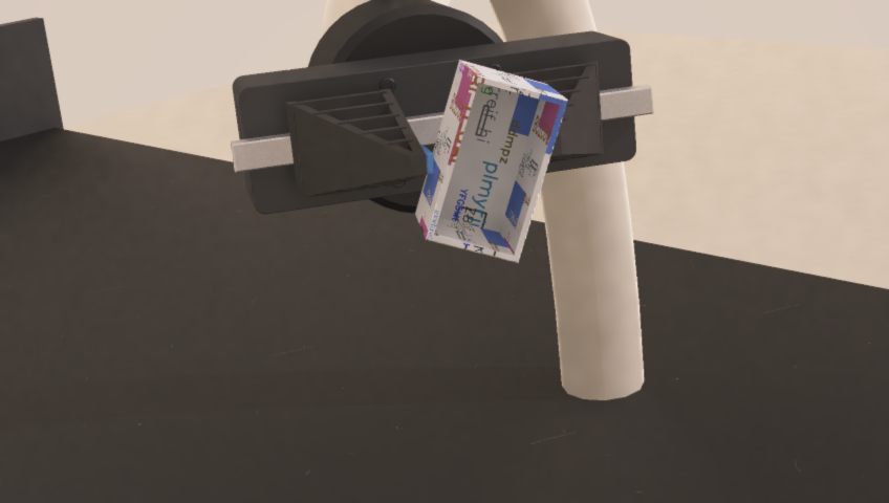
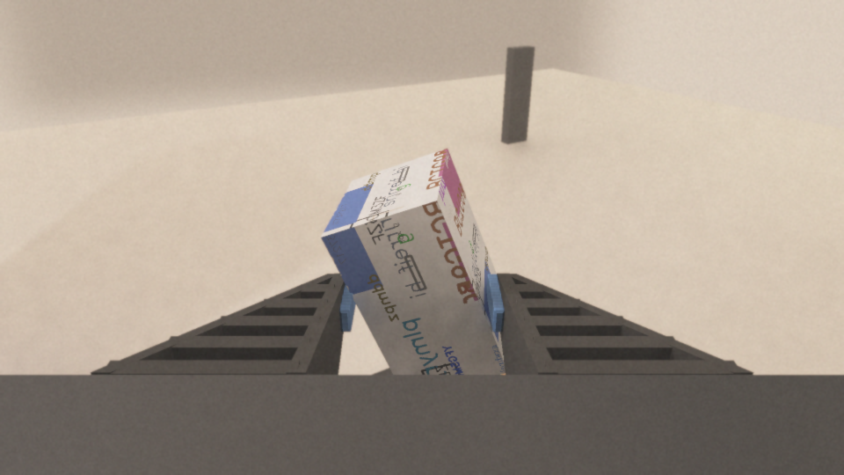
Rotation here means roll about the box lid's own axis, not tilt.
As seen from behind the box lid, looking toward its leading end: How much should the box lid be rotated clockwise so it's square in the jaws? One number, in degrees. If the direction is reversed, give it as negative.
22
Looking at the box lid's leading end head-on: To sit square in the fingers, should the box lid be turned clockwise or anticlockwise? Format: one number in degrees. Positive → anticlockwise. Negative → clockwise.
22
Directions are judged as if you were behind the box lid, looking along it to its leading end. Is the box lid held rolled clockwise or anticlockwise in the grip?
Anticlockwise
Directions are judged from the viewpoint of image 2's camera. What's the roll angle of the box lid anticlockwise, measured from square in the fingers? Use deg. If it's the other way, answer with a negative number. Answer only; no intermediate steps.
22
